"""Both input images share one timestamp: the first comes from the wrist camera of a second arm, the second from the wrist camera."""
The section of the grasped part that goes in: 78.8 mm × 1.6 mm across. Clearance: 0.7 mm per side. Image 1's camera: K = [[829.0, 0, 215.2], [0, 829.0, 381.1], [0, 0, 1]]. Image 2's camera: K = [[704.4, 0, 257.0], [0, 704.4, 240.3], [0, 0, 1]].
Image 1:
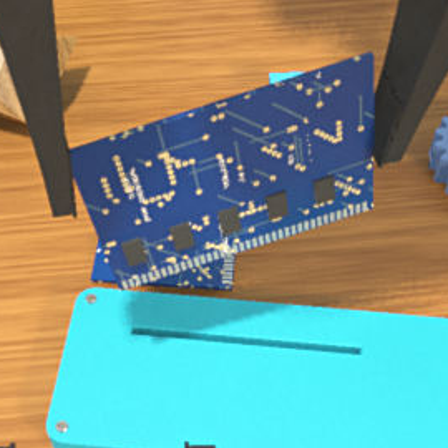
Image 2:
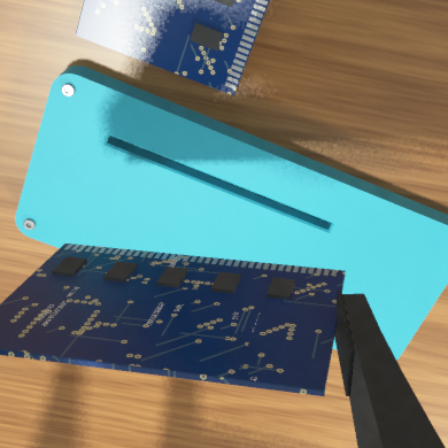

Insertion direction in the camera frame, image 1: [0.00, 0.52, 0.86]
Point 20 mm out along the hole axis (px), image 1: x=247, y=305
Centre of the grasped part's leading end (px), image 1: x=246, y=248
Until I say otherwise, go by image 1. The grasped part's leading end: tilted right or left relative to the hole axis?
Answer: Right
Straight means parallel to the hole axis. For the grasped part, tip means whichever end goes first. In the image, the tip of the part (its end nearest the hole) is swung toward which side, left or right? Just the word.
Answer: right
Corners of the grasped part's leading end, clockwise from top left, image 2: x=71, y=243, x=338, y=269, x=338, y=275, x=71, y=248
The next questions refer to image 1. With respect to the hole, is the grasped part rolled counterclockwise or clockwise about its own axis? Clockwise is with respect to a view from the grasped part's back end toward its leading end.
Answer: Counterclockwise
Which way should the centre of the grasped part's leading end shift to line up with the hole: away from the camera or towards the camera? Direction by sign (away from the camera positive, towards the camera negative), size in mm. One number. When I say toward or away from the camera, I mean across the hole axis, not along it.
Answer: 0.8
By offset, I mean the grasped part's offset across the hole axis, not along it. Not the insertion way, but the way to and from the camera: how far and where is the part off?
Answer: 0.8 mm too close to the camera
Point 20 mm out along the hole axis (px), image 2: x=216, y=210
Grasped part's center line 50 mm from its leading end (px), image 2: x=138, y=360
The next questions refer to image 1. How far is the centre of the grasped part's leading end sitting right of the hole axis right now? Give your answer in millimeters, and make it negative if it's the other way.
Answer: -1.2
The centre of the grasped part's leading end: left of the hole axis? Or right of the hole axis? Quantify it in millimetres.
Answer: Left, 1.2 mm
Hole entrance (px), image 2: x=221, y=184
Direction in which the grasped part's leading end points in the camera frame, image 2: [0.19, -0.40, 0.89]
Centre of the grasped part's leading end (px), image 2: x=200, y=258
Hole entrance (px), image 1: x=245, y=339
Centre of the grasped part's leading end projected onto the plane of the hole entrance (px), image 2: x=217, y=185
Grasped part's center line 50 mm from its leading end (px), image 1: x=220, y=113
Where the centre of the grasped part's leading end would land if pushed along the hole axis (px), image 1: x=241, y=341
